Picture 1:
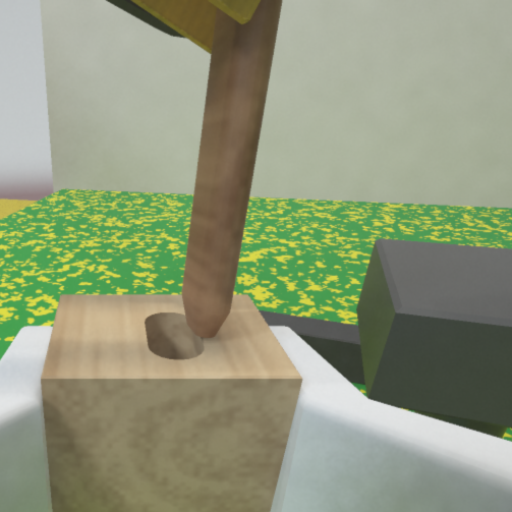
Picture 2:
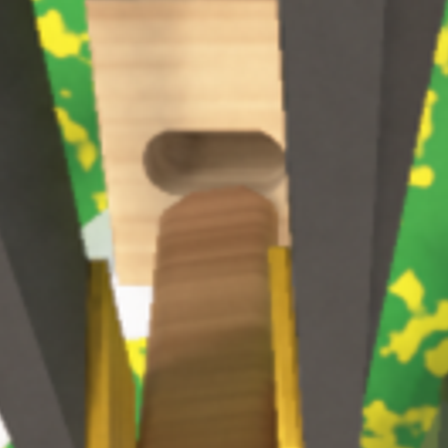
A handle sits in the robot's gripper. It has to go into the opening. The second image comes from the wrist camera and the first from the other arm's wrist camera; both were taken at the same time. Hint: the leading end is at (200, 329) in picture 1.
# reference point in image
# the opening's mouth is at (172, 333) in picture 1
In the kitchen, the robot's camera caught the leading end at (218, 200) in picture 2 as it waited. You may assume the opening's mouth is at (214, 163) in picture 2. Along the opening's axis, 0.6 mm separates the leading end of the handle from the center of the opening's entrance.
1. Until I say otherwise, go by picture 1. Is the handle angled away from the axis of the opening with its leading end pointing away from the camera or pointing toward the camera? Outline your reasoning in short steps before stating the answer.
If it were straight, the handle would be seen about 64° from end-on
It's seen about 73° from end-on
Its back end leans 73 - 64 = 9° away from the camera, so its leading end points toward the camera
So: Toward
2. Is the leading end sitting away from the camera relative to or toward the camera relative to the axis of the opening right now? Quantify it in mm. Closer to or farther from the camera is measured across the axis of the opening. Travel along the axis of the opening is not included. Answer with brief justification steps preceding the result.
Picture 1: leading end at (200, 329), opening at (172, 333)
Picture 2: leading end at (218, 200), opening at (214, 163)
Let g be the gap along the axis, d the offset away from picture 1's camera, and s the offset to the right in picture 1
s ≈ 3.9 mm
In picture 1 it looks 0.9 mm out along the axis: 0.9 g + 0.44 d - 0.01 s = 0.9
In picture 2 it looks 1.8 mm across the axis (right is positive): 0.97 d + 0.23 s = 1.8
Solving: g = 0.6 mm, d = 0.9 mm
So: Away, 0.9 mm
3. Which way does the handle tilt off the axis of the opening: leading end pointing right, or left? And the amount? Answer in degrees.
Left, 2°
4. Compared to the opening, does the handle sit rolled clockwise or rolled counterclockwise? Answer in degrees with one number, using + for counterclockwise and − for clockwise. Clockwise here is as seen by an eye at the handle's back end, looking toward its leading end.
+5
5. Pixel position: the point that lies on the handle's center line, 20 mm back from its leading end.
(222, 178)
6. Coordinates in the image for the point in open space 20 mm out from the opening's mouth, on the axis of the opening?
(183, 185)
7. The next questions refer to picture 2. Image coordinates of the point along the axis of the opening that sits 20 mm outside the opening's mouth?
(180, 253)
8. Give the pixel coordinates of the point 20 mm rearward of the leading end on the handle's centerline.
(214, 304)
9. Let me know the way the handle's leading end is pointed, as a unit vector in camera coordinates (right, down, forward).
[-0.01, -0.55, 0.83]
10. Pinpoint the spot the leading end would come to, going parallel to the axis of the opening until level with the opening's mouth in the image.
(219, 198)
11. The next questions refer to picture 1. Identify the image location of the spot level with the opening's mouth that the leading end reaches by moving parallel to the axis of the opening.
(200, 333)
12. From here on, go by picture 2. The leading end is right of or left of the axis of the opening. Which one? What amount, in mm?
Right, 1.7 mm
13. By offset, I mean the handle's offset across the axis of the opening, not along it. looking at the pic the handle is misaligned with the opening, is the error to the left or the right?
to the right
